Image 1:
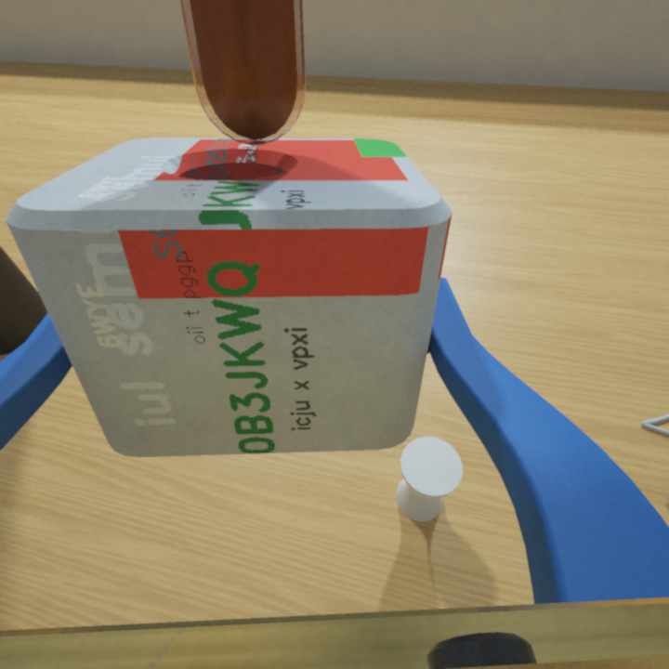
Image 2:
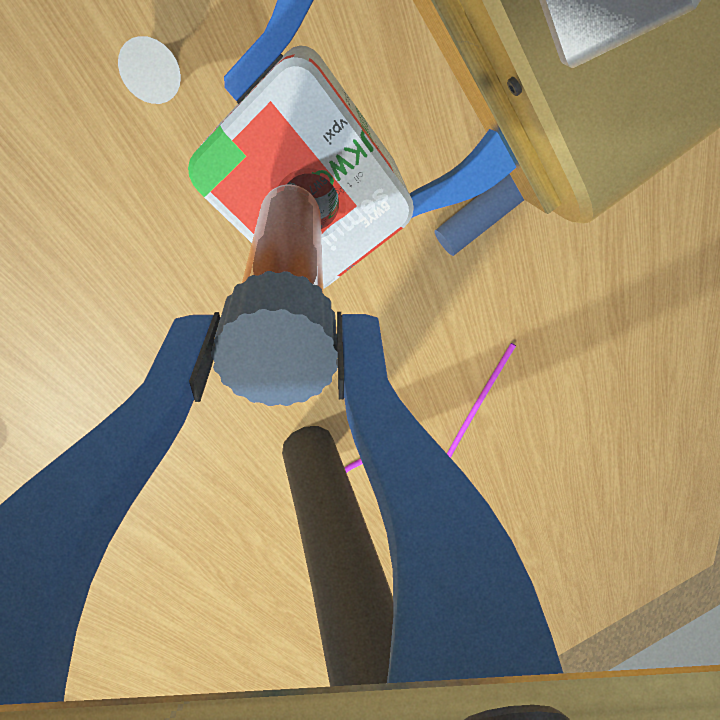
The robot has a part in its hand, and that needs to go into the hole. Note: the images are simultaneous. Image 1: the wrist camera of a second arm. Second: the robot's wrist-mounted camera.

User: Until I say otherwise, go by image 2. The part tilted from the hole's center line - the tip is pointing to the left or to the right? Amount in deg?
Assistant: Left, 1.2°
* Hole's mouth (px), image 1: (231, 162)
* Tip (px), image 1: (257, 143)
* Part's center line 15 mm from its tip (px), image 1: (245, 27)
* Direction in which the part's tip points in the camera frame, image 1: [0.00, 0.81, 0.59]
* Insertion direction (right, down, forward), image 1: [-0.01, 0.82, 0.58]
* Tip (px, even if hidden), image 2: (291, 206)
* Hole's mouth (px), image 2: (310, 205)
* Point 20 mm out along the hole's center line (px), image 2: (308, 233)
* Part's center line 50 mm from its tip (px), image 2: (282, 296)
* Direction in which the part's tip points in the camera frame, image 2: [-0.08, -0.63, 0.77]
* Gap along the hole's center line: 2.1 mm
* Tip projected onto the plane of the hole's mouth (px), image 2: (292, 203)
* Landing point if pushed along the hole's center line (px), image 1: (258, 157)
